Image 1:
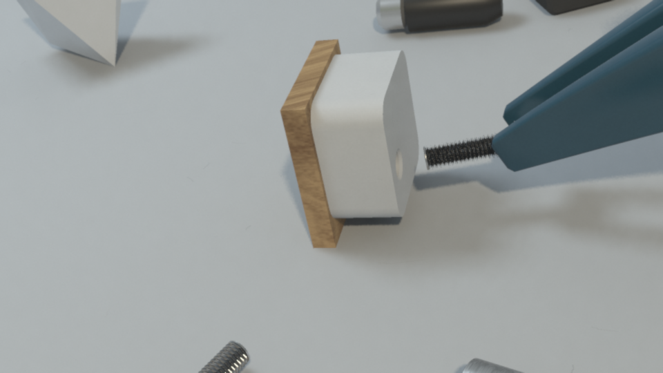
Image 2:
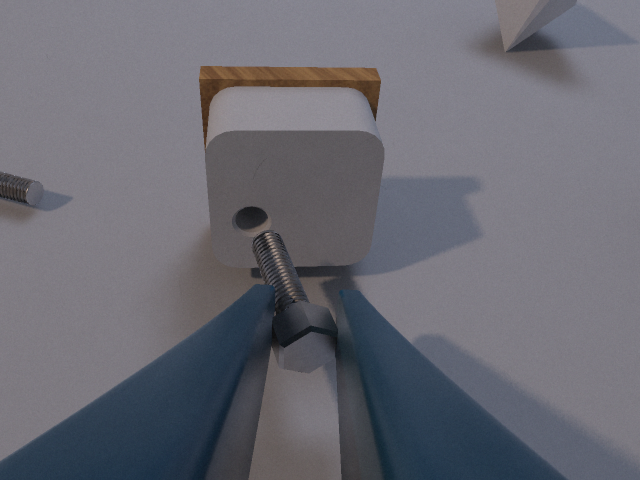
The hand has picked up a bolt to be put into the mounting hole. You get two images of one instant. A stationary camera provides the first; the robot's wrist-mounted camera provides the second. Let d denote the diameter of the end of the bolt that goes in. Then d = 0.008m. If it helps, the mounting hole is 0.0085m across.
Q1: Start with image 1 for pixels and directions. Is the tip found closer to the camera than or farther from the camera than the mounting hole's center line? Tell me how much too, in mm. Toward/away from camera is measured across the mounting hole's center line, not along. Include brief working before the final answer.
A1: Image 1: tip at [425, 158], mounting hole at [399, 164]
Image 2: tip at [266, 242], mounting hole at [251, 221]
Let g be the gap along the axis, d the offset away from image 1's camera, and s the offset downward in image 1
s ≈ -1.7 mm
In image 1 it looks 8.3 mm out along the axis: 0.98 g + 0.21 d = 8.3
In image 2 it looks 3.5 mm across the axis (right is positive): 0.84 d - 0.54 s = 3.5
Solving: g = 7.8 mm, d = 3.1 mm
So: 3.1 mm farther
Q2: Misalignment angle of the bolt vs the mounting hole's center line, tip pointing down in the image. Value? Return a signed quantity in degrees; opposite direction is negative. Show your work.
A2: Tip at [425, 158]
20 mm back along its center line: [488, 146]
If it were straight, that would be at [488, 156]
The difference has a component of 9.6 px up in the image
At about 3.21 px/mm, that's 9.6 / 3.21 = 3.0 mm
Its tail end leans asin(3.0 / 20) = 9° that way, so its tip points down in the image
So: +9
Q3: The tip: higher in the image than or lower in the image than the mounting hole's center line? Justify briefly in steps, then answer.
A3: Tip at [425, 158], mounting hole at [399, 164]
Gap along the axis ≈ 7.8 mm
Pushed straight in, it lands at [401, 159]
Its miss has a component of 5.3 px up in the image
Scale that way ≈ 3.15 px/mm
Offset = 5.3 / 3.15 = 1.7 mm
So: higher
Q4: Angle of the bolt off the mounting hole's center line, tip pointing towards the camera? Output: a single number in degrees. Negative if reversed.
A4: +9
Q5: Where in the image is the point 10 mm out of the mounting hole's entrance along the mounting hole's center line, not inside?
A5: [430, 163]
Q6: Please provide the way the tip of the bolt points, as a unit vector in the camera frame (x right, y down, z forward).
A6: [-0.97, 0.18, 0.13]
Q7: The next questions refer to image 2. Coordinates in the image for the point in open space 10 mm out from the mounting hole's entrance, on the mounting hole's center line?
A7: [252, 247]
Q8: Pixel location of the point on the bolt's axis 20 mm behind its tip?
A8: [287, 295]
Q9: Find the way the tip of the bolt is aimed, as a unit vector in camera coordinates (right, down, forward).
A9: [-0.30, -0.60, 0.75]
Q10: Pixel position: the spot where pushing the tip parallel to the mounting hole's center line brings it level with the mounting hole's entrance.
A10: [265, 222]
